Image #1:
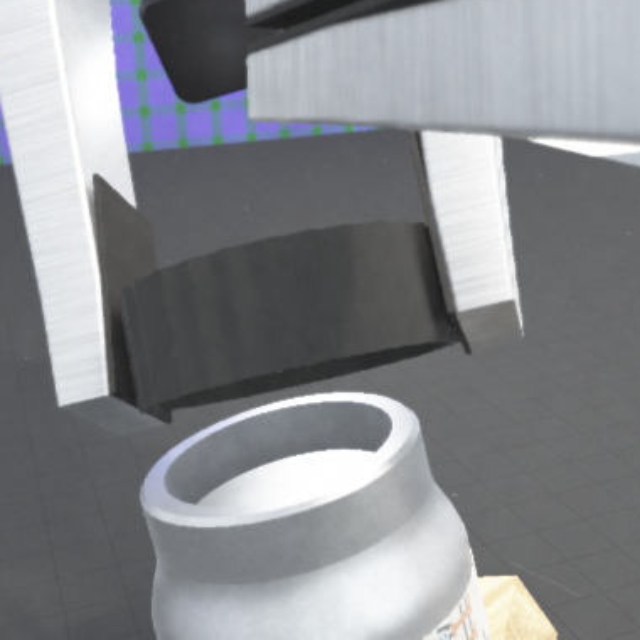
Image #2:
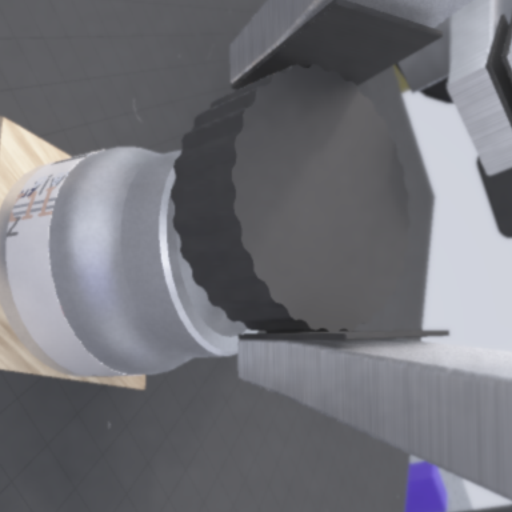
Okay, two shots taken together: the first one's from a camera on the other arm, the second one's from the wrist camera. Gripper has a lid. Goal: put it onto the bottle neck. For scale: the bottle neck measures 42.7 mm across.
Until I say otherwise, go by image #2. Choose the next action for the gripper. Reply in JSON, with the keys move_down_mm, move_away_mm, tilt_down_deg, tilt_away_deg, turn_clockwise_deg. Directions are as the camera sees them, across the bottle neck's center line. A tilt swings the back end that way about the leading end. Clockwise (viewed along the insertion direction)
{"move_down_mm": 6.1, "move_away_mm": -2.0, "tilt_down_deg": 2, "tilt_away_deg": 21, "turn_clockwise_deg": 0}

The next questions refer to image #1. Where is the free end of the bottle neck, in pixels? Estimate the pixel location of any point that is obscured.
[278, 448]

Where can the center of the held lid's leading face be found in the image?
[302, 377]

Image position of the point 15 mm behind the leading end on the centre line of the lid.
[280, 277]

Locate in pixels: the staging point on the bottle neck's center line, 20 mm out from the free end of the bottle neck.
[245, 322]

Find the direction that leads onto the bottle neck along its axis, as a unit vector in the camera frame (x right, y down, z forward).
[0.23, 0.96, 0.18]

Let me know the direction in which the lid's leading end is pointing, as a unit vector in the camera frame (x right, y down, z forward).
[0.22, 0.96, -0.19]

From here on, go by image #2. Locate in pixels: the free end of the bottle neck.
[226, 252]

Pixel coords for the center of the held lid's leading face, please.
[271, 214]

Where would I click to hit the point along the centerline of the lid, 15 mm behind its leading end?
[327, 202]

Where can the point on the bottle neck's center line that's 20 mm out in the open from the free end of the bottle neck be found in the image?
[316, 240]

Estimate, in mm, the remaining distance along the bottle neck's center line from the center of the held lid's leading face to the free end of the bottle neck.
10.5 mm

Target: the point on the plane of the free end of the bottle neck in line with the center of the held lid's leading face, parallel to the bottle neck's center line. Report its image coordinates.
[226, 221]

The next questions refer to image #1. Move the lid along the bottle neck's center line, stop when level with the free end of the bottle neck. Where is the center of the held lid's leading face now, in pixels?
[318, 443]

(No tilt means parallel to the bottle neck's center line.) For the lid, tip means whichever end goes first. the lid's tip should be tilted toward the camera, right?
no
